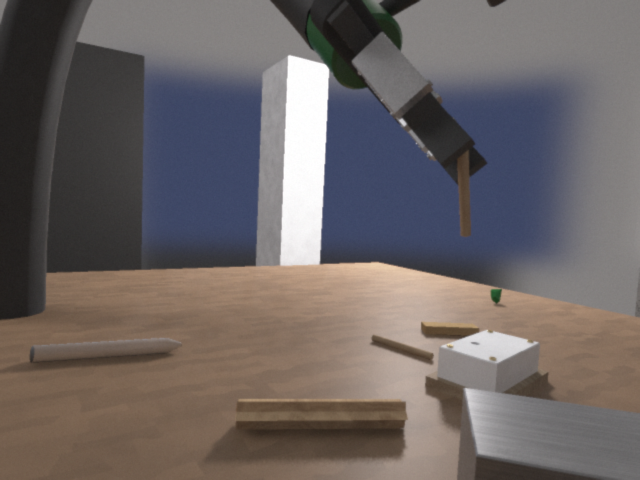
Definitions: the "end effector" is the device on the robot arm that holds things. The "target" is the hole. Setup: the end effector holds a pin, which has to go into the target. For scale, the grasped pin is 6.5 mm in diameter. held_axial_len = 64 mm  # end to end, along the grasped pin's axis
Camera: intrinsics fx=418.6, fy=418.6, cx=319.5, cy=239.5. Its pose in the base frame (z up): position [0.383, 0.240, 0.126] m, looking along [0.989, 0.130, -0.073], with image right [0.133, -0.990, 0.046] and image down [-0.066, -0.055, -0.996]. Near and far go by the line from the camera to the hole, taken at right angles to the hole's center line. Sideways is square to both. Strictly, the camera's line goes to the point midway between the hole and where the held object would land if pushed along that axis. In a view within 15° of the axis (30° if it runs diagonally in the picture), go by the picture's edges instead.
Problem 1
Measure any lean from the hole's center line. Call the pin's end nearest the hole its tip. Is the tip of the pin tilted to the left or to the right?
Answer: The tip is tilted to the right.

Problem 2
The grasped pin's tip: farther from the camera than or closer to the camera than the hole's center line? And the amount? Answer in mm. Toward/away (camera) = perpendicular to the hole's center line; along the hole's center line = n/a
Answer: Hard to tell from this view: probably between 50 mm closer and 38 mm closer. I'd look again from closer, or from another side.

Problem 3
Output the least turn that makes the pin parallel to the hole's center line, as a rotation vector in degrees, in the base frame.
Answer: [10, 22, 0]

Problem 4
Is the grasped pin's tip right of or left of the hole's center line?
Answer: Left

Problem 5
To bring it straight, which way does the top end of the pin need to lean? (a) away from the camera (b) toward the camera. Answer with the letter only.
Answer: a

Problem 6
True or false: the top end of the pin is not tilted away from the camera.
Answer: True

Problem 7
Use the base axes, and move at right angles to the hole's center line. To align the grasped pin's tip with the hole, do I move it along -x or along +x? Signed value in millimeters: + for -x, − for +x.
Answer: -39

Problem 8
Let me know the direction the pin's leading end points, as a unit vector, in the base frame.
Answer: [0.37, -0.17, -0.91]

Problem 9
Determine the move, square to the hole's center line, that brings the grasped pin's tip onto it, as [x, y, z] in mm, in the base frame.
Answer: [39.1, -20.7, 0.0]
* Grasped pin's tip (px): x=465, y=234
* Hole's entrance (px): x=475, y=343
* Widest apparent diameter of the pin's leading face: 11 px
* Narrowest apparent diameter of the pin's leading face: 4 px
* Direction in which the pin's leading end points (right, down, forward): [0.18, 0.89, 0.41]
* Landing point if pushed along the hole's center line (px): x=456, y=358
